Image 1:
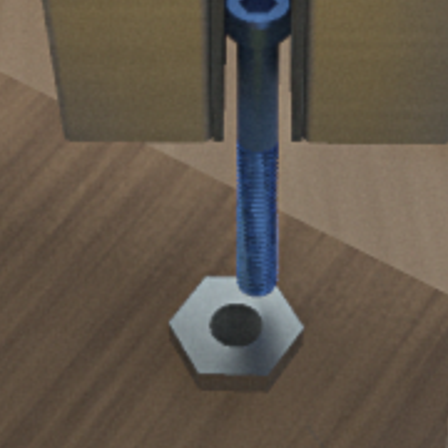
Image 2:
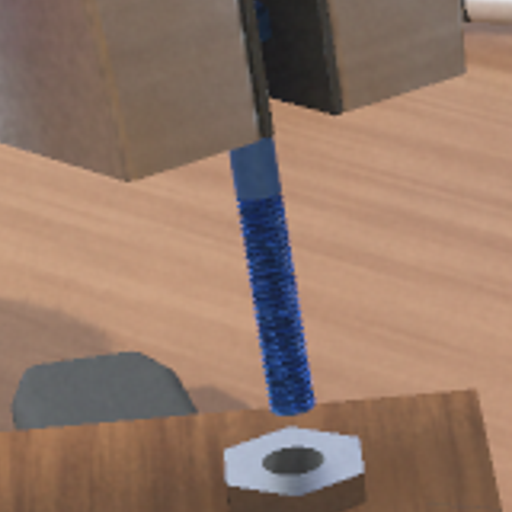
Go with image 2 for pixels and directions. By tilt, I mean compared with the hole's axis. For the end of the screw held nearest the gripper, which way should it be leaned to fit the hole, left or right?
right
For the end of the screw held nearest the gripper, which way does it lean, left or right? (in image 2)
left
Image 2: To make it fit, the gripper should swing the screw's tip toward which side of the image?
Left
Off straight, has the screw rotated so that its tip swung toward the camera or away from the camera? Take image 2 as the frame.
Toward the camera
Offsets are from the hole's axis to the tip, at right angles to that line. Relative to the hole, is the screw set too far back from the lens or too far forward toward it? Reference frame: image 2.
Too far back from the lens, 2.4 mm.
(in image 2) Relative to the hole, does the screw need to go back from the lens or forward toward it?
Forward toward the lens, 2.4 mm.
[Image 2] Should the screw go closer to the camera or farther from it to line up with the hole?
Closer
